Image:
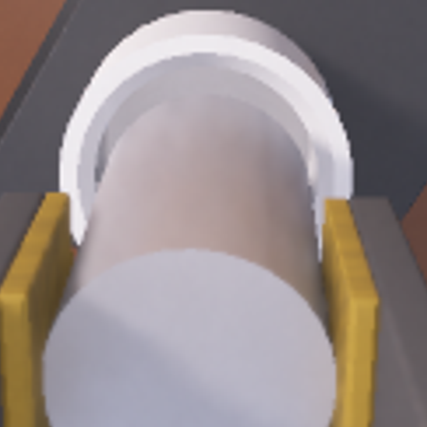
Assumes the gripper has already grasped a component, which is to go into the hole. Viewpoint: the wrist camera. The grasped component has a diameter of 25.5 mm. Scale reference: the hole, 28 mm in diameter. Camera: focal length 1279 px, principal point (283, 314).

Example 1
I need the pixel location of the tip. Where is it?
(207, 196)
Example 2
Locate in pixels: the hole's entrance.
(206, 182)
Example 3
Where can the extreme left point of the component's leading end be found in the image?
(103, 196)
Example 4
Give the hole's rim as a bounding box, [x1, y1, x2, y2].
[94, 70, 318, 287]
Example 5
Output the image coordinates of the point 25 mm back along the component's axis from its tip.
(200, 273)
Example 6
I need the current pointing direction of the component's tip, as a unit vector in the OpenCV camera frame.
[-0.02, -0.41, 0.91]
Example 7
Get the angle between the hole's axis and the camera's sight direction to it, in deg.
15
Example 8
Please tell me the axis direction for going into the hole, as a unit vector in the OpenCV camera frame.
[-0.04, -0.35, 0.93]
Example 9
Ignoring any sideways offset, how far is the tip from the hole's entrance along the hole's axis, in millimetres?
Can't tell exactly when looking along the axis: about 0 to 6 mm. A side view would settle it.
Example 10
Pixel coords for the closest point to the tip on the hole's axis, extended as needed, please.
(206, 187)
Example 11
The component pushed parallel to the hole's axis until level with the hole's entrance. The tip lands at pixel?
(207, 190)
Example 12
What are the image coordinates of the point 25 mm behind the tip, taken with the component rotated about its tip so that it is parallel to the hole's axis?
(203, 259)
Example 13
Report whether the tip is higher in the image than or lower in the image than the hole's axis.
lower
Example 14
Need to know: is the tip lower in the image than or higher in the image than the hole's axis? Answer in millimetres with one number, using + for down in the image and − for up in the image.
1
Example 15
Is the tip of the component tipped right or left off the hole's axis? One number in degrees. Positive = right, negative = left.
1
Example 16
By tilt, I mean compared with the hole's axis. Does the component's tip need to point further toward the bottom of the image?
Yes
